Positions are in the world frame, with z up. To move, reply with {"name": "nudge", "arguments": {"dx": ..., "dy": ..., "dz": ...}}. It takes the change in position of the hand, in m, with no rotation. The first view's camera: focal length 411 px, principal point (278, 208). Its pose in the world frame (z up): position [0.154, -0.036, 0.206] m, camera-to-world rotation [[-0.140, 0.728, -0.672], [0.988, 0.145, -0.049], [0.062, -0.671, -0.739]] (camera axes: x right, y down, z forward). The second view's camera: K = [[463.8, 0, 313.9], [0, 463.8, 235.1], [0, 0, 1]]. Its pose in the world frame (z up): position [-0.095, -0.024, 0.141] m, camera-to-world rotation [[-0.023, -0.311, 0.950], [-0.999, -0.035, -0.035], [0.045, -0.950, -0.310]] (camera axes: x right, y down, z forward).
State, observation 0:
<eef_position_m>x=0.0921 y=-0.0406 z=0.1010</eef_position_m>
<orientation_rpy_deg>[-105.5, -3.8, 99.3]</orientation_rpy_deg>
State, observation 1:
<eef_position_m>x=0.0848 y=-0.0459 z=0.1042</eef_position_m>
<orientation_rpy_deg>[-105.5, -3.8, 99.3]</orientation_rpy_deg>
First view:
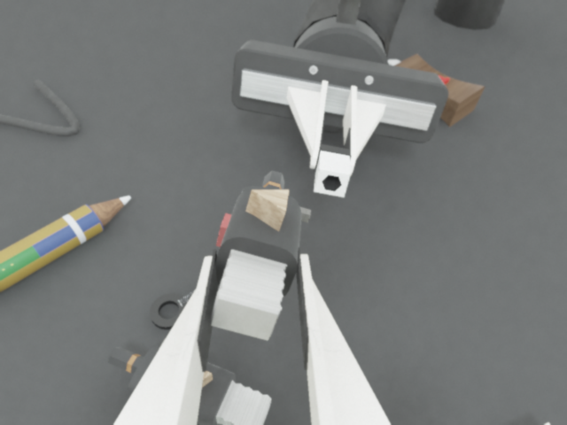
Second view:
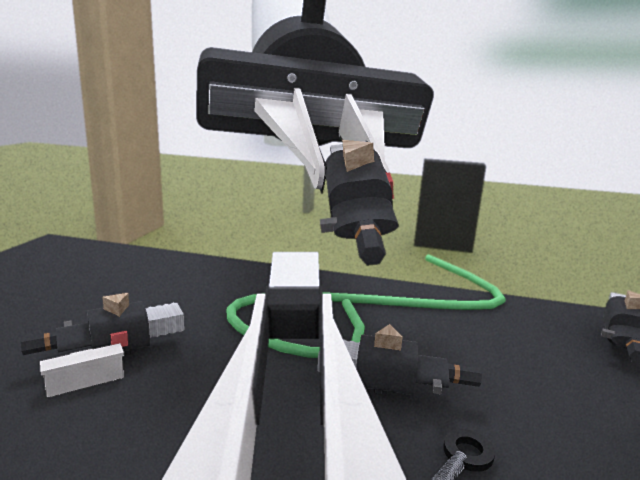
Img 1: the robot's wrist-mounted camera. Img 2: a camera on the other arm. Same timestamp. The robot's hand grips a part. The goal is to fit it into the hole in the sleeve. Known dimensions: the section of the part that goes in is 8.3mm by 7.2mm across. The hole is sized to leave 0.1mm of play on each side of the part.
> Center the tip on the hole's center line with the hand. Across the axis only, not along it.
{"name": "nudge", "arguments": {"dx": 0.0003, "dy": 0.0230, "dz": -0.0013}}

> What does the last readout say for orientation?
[-105.5, -3.8, 99.3]
